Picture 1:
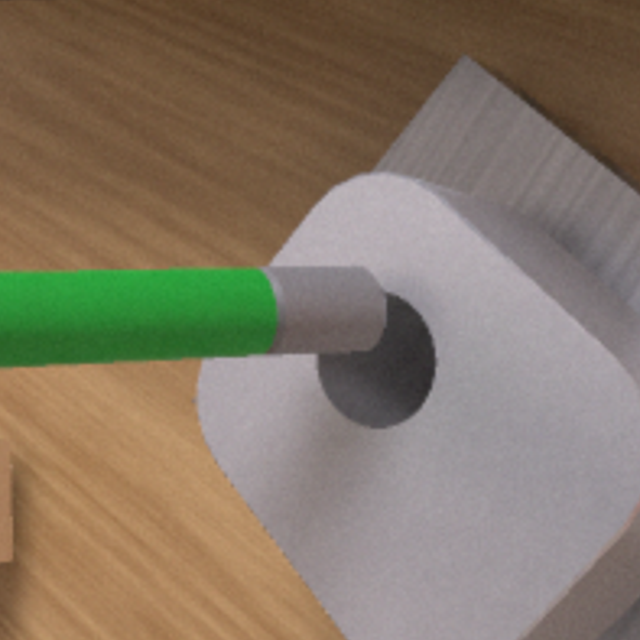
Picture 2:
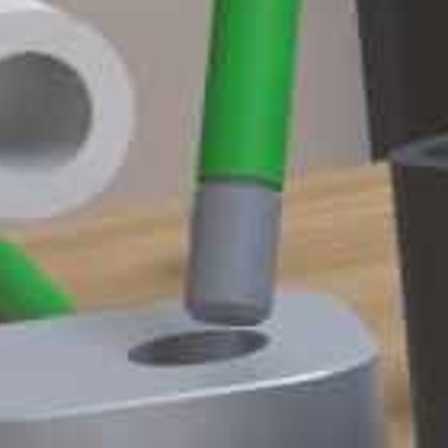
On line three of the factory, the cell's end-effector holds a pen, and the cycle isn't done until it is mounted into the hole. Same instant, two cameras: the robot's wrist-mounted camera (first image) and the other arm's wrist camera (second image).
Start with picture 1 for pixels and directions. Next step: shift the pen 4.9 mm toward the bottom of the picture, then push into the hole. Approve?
Not yet. Tilt the pen's back end 8.0 degrees toward the top of the picture and 24.2 degrees to the near side, pivoting on its leading end. Then make that move, and guide it straight in.
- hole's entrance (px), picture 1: [374, 358]
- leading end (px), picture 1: [367, 307]
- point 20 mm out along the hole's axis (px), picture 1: [262, 346]
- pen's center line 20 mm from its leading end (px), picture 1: [191, 313]
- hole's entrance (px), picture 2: [198, 347]
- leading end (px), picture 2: [226, 320]
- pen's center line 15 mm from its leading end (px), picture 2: [241, 166]
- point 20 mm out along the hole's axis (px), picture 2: [176, 142]
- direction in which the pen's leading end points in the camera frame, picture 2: [-0.06, 0.97, -0.25]
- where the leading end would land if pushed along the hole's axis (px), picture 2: [230, 353]
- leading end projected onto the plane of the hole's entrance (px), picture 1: [383, 310]
